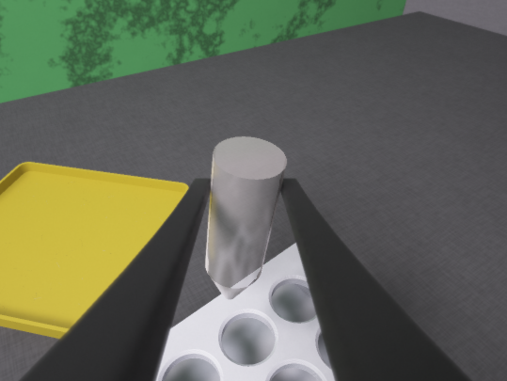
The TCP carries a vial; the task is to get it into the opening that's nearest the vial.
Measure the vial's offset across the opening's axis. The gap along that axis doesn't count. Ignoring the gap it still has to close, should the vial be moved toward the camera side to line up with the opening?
Yes
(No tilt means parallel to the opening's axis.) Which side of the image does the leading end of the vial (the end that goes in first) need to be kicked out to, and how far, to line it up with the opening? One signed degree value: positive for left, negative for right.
-6°
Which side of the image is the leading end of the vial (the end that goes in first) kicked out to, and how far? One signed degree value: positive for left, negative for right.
6°
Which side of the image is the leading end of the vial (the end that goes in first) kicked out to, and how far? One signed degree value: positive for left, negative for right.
6°
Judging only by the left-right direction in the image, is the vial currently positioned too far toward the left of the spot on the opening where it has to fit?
Yes
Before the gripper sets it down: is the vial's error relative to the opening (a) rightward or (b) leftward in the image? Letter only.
b
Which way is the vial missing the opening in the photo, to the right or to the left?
It's missing it to the left.
